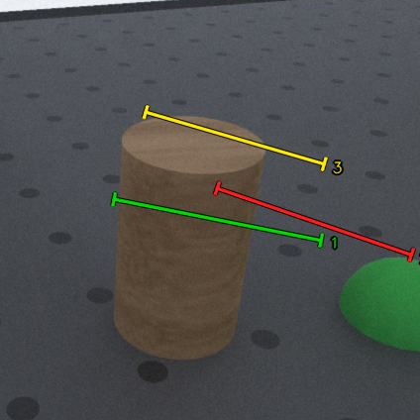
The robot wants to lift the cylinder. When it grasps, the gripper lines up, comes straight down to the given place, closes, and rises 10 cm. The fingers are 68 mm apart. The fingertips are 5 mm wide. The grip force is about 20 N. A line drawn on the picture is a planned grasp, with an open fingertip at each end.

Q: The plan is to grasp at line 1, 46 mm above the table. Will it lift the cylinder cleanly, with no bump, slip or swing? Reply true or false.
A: true
